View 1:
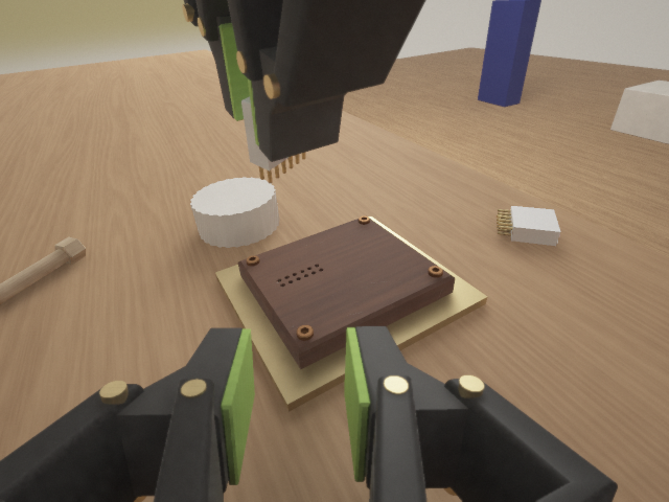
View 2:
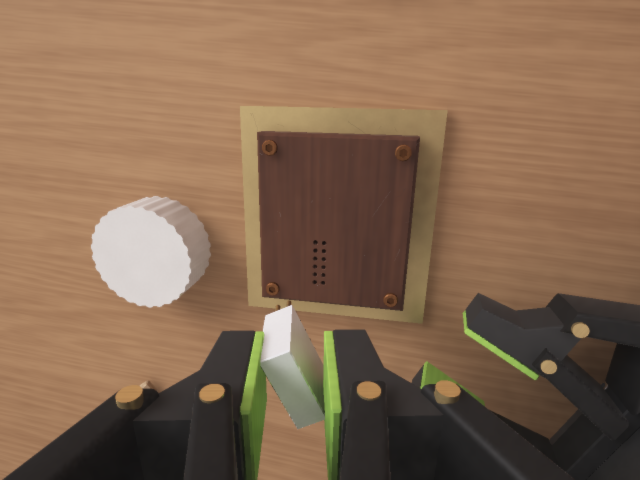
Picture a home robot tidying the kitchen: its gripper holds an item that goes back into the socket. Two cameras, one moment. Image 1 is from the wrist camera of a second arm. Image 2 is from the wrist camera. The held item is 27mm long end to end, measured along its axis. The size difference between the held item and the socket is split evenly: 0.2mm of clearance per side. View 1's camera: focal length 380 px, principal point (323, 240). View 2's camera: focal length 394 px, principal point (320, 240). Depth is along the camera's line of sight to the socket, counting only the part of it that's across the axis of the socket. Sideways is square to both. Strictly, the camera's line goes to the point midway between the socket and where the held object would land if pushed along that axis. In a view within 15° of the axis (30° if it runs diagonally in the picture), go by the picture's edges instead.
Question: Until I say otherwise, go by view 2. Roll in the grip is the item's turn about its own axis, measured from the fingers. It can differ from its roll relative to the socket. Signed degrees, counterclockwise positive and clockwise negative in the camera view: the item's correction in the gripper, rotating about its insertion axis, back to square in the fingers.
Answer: -24°

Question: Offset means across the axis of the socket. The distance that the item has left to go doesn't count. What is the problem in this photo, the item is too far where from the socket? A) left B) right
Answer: B

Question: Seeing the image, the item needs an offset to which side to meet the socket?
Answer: The left

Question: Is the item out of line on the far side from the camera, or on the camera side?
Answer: On the far side from the camera, 1 mm.

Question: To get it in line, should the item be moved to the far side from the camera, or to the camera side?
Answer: To the camera side, 1 mm.

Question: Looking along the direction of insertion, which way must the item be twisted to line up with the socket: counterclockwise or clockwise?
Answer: clockwise

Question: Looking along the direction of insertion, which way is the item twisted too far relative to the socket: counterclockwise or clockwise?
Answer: counterclockwise

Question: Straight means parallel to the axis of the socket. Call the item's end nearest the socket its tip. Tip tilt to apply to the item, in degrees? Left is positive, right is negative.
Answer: -12°
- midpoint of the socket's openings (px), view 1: (300, 275)
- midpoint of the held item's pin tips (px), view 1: (283, 168)
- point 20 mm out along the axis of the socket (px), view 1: (295, 234)
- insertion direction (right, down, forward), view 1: [0.06, 0.83, 0.55]
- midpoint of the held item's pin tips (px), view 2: (295, 328)
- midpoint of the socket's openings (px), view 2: (319, 263)
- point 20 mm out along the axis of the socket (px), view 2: (309, 283)
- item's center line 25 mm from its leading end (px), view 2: (294, 387)
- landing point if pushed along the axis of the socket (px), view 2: (322, 267)
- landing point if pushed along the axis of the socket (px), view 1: (298, 278)

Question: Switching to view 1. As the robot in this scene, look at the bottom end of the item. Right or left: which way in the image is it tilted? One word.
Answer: left
